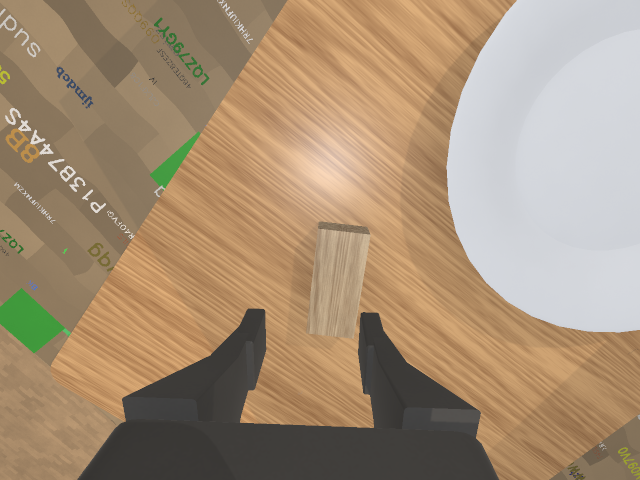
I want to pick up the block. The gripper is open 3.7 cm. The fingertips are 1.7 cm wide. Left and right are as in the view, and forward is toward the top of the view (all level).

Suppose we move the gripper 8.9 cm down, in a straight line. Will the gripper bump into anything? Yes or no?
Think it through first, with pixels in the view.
Path of the gripper's tip: [312, 331] to [318, 255]
Height above the table: 9.0 cm to 0.1 cm
After 7.3 cm, a finger hits the block at [349, 280].
Answer: Yes
